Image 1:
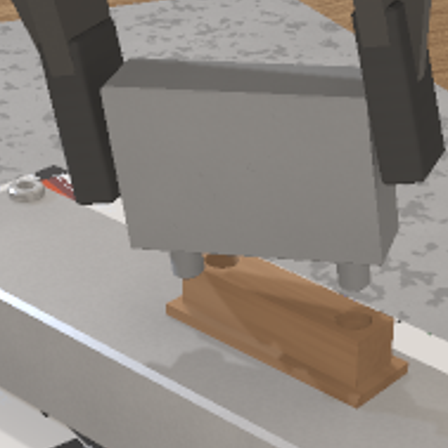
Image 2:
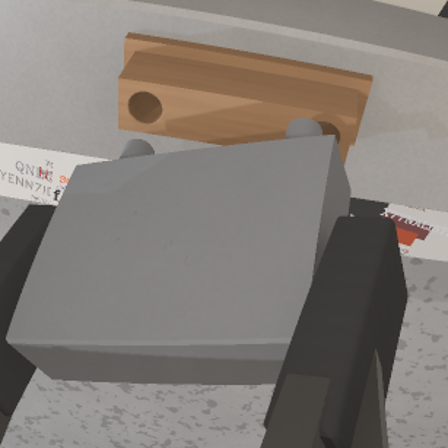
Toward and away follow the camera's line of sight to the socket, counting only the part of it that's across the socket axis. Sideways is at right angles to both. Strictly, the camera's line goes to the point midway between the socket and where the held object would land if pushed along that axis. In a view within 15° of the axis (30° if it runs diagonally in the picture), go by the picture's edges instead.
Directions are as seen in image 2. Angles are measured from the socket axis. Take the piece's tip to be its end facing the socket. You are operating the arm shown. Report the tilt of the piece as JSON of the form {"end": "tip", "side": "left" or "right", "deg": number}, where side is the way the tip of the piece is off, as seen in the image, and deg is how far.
{"end": "tip", "side": "right", "deg": 2}
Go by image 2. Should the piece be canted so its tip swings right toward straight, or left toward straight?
Left
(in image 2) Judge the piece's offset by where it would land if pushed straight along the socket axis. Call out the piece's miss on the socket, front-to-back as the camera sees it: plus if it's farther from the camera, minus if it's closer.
+2.1 mm
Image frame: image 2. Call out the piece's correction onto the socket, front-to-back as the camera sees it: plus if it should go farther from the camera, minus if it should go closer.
-2.1 mm
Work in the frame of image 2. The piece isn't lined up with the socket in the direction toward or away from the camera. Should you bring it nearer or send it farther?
Nearer
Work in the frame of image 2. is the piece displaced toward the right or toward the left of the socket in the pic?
toward the left
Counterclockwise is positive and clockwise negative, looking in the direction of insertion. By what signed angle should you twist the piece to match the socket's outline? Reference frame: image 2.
-23°
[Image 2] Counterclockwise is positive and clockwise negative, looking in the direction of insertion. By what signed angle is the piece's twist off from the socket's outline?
+23°
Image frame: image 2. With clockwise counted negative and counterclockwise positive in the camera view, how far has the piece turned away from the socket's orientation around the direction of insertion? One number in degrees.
+23°
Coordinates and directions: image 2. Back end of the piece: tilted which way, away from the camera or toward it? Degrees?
Away from the camera, 9°
